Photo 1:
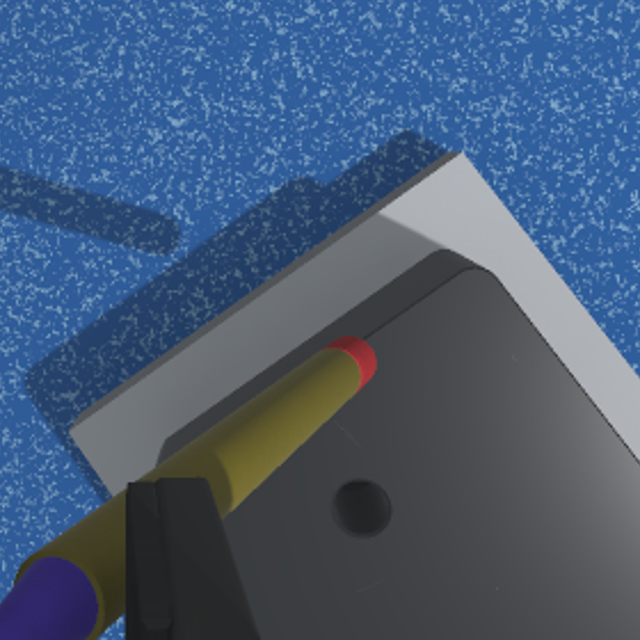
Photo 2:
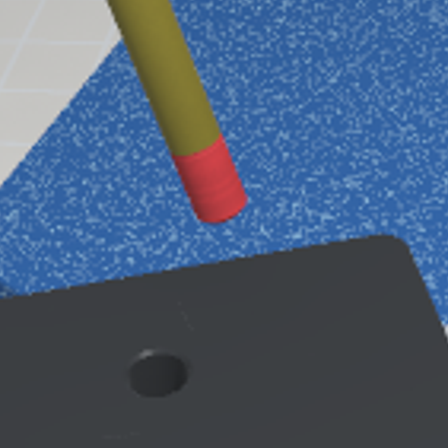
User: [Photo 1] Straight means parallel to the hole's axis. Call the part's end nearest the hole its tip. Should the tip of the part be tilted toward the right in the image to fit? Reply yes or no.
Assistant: no
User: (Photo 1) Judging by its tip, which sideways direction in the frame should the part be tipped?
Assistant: Left
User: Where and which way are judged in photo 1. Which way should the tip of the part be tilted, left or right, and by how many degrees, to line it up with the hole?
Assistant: Left, 16 degrees
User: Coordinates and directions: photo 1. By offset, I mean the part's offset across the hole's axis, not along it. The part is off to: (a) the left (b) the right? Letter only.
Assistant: a
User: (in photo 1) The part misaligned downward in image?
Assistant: No
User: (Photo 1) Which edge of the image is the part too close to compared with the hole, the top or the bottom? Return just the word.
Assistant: top
